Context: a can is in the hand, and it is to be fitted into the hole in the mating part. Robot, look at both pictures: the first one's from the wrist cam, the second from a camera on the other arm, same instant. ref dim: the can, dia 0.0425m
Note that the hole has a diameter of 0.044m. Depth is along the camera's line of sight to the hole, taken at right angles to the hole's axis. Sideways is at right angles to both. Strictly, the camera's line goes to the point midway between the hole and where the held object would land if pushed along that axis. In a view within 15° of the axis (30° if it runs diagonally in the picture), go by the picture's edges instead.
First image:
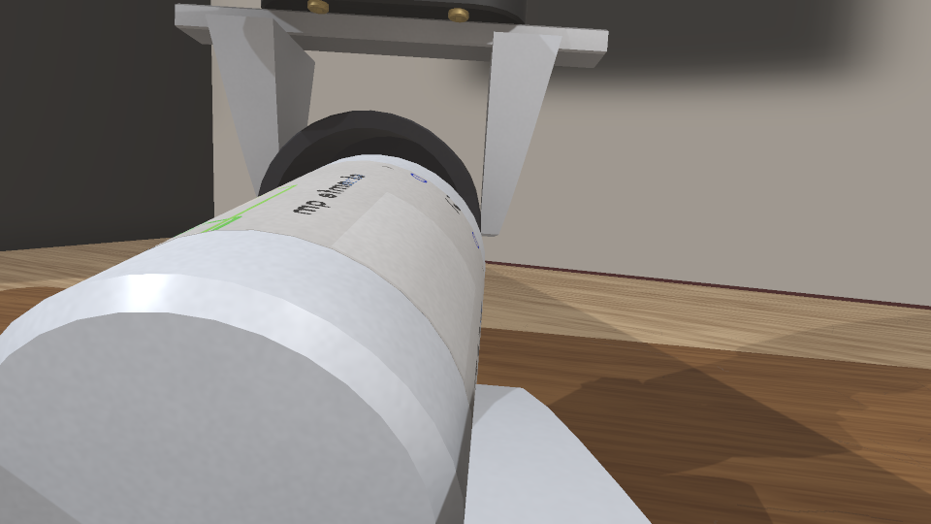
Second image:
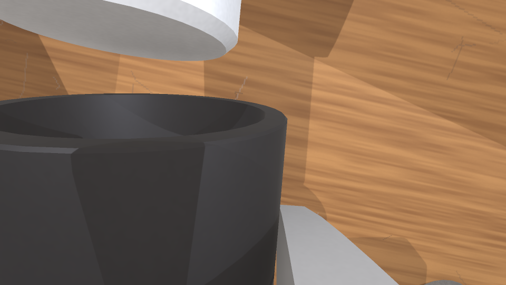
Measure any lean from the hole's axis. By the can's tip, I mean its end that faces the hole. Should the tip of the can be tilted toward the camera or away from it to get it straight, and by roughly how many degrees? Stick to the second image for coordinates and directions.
Away from the camera, 8°
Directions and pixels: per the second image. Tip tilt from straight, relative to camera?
8° toward the camera.
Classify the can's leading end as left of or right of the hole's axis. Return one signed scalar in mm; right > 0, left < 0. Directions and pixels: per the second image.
-3.0
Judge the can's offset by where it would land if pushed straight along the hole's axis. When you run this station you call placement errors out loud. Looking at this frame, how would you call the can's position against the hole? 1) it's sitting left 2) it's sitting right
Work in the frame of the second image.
1
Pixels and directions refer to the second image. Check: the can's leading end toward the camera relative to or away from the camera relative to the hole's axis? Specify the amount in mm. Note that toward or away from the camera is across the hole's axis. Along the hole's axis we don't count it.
away, 6.6 mm
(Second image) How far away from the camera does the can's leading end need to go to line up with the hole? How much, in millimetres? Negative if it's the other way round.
-6.6
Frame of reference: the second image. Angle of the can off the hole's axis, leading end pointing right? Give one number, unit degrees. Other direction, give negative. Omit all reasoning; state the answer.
-6
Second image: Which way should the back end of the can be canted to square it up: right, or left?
It should be canted left.
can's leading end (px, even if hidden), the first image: (381, 258)
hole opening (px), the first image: (367, 227)
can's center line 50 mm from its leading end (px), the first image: (279, 409)
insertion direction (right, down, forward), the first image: [0.02, -0.16, 0.99]
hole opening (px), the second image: (144, 107)
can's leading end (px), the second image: (123, 38)
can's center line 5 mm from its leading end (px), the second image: (124, 10)
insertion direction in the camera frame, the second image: [-0.05, 0.97, 0.25]
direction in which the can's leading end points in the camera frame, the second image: [-0.10, 0.99, 0.08]
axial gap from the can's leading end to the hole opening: 12.1 mm
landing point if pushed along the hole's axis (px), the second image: (127, 102)
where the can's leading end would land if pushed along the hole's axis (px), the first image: (391, 249)
